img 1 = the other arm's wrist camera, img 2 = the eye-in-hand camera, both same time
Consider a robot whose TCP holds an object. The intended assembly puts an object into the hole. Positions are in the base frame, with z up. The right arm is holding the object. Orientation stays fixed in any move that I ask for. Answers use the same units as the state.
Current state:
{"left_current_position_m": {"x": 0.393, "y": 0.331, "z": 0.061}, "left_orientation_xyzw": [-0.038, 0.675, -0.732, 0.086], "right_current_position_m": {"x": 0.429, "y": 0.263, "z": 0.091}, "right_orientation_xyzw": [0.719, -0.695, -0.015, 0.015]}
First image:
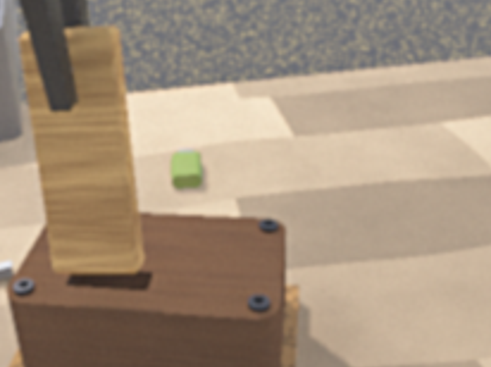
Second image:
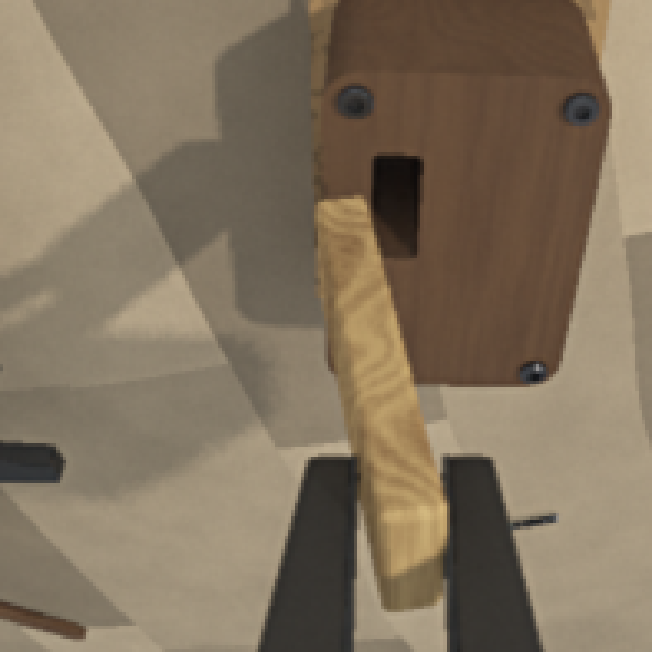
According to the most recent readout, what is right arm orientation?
[0.719, -0.695, -0.015, 0.015]
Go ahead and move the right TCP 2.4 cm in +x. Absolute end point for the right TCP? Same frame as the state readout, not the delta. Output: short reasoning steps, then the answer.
Now at {"x": 0.429, "y": 0.263, "z": 0.091}
Move by {"x": 0.024, "y": 0.000, "z": 0.000}
x: 0.429 + 0.024 = 0.453
y: 0.263 + 0.000 = 0.263
z: 0.091 + 0.000 = 0.091
Final answer: {"x": 0.453, "y": 0.263, "z": 0.091}
